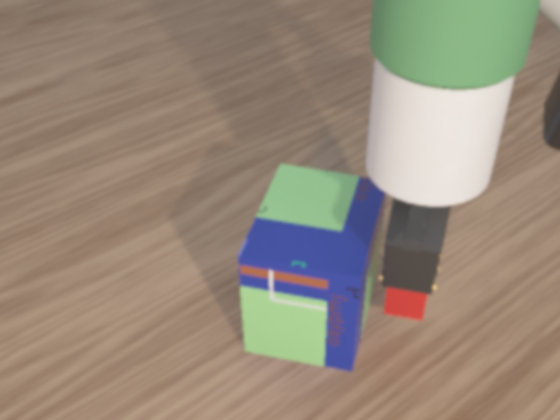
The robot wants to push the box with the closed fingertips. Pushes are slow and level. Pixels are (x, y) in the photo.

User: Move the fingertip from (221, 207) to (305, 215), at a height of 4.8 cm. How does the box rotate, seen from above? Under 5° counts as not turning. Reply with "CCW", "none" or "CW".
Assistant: CW
